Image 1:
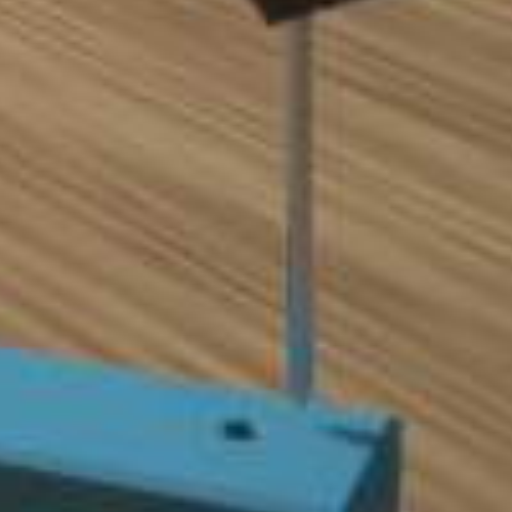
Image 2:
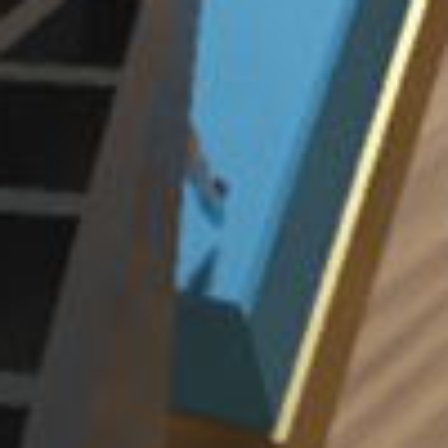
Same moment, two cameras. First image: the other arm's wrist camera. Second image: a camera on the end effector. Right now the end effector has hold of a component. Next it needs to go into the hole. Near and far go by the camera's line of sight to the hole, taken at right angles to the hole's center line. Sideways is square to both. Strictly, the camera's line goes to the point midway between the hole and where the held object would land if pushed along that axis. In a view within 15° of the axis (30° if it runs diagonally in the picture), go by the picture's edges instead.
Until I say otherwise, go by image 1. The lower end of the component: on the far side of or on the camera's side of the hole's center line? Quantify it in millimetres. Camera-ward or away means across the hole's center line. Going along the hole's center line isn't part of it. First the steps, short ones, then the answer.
Image 1: tip at (301, 411), hole at (241, 429)
Image 2: tip at (220, 228), hole at (209, 191)
Let g be the gap along the axis, d the offset away from image 1's camera, and s the offset to the right in image 1
s ≈ 4.7 mm
In image 1 it looks 1.5 mm out along the axis: 0.85 g + 0.53 d - 0.01 s = 1.5
In image 2 it looks 0.1 mm across the axis (right is positive): 0.97 d - 0.23 s = 0.1
Solving: g = 1.1 mm, d = 1.2 mm
Answer: Far side, 1.2 mm

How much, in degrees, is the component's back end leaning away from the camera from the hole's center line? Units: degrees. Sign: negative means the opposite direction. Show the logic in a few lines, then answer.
If it were straight, the component would be seen about 59° from end-on
It's seen about 54° from end-on
Its back end leans 59 - 54 = 5° towards the camera, so its tip points away from the camera
Answer: -5
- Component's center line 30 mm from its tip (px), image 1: (297, 82)
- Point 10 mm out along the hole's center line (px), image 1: (243, 319)
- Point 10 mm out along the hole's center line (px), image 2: (195, 132)
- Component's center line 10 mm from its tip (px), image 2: (196, 167)
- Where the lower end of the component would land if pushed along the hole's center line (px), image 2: (221, 234)
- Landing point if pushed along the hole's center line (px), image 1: (300, 423)

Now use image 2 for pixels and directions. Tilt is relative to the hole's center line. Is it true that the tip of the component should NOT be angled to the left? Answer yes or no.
no

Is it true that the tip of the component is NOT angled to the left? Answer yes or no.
yes
